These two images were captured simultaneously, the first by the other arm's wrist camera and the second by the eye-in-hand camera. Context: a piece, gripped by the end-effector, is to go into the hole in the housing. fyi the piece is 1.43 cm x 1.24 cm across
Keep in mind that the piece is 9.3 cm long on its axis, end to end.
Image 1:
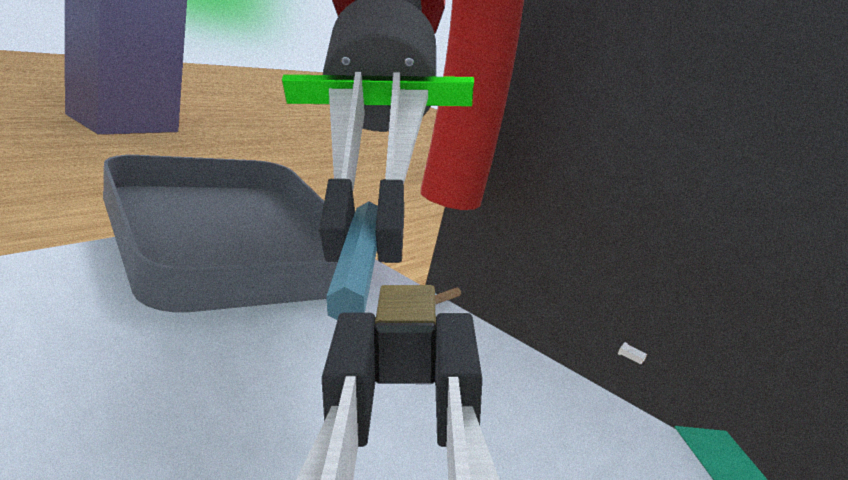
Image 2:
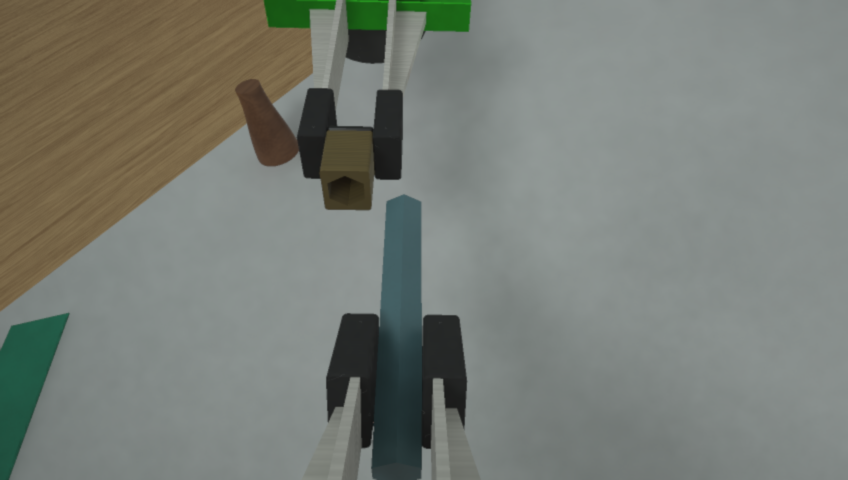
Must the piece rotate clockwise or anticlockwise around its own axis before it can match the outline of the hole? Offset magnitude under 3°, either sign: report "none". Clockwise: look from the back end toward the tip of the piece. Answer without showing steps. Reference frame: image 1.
none

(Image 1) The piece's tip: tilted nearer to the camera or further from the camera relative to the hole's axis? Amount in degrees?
0°

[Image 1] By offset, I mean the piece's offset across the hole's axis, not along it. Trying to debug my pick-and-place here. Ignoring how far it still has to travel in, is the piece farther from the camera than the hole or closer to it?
Farther

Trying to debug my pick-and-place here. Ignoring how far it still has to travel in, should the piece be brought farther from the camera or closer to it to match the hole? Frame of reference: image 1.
Closer
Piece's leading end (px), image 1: [345, 306]
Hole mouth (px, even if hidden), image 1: [407, 312]
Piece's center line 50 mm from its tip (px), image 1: [360, 249]
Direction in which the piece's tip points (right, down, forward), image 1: [0.01, 0.36, -0.93]
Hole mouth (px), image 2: [346, 191]
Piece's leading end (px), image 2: [404, 208]
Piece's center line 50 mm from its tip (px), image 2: [400, 327]
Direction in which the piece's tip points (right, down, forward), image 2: [-0.01, -0.74, 0.67]
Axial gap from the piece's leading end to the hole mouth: 6.8 mm
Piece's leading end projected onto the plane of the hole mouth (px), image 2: [404, 195]
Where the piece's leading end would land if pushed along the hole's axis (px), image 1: [342, 316]
